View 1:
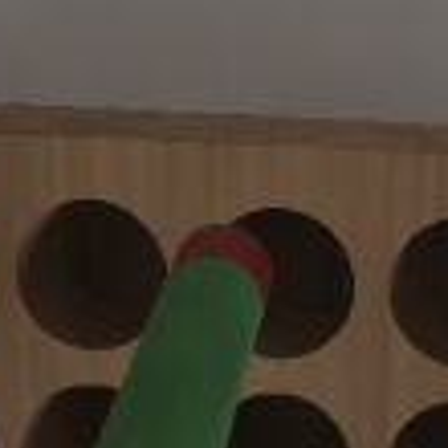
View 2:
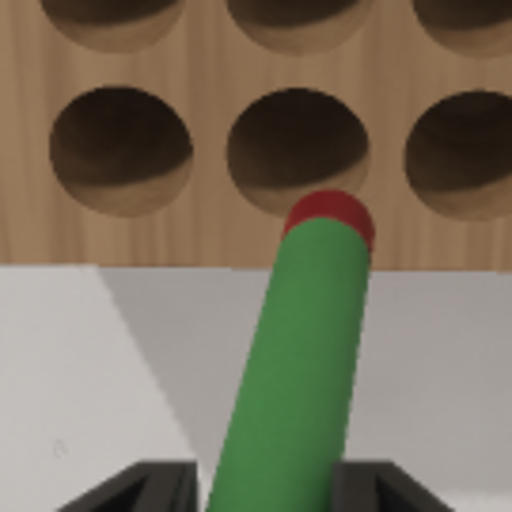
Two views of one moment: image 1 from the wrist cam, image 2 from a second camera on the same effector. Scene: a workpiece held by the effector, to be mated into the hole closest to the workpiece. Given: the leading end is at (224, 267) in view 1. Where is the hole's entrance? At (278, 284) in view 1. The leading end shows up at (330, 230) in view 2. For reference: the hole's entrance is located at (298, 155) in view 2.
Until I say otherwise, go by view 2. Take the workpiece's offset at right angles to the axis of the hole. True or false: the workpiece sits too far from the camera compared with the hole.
True

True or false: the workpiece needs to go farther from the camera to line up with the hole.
False

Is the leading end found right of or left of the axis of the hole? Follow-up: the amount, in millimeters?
right, 4 mm

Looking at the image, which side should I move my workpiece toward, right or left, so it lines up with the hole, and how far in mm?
Left, 4 mm

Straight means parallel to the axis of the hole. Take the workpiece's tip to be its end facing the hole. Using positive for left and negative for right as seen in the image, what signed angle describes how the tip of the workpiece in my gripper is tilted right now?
-4°

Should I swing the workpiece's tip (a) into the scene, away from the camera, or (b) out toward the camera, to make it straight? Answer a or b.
b
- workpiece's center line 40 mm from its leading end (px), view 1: (177, 403)
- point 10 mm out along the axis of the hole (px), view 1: (265, 297)
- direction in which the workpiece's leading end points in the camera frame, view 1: [-0.04, -0.45, 0.89]
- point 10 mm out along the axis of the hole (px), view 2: (296, 192)
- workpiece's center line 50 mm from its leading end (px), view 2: (297, 386)
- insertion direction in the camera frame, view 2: [0.02, -0.59, 0.81]
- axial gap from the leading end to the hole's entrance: 13 mm
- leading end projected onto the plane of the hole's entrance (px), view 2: (331, 182)
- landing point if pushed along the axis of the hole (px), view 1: (243, 251)
